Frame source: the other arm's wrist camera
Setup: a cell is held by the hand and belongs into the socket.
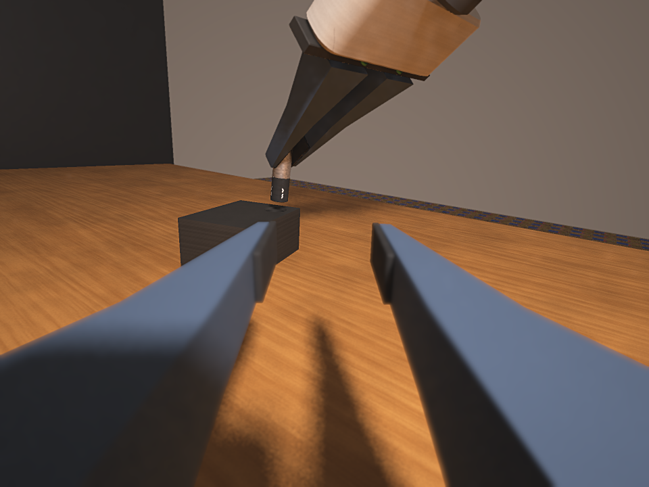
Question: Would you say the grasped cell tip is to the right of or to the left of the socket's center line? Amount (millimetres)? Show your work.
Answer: Tip at (279, 200), socket at (275, 209)
Gap along the axis ≈ 7.1 mm
Pushed straight in, it lands at (278, 208)
Its miss has a component of 3.9 px to the right
Scale that way ≈ 1.23 px/mm
Offset = 3.9 / 1.23 = 3.2 mm
=> Right, 3.2 mm
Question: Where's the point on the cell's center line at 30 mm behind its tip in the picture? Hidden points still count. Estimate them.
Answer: (282, 163)
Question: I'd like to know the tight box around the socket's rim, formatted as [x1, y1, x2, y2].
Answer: [265, 207, 284, 211]
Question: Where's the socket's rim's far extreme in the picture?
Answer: (275, 207)
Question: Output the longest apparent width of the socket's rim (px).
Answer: 19 px
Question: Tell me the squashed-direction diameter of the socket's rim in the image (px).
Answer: 4 px
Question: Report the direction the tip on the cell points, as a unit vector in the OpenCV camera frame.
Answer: [-0.13, 0.93, 0.33]
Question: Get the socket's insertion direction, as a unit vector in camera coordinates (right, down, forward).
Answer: [-0.06, 0.95, 0.29]
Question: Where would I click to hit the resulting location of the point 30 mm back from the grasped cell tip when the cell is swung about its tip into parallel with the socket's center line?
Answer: (279, 163)
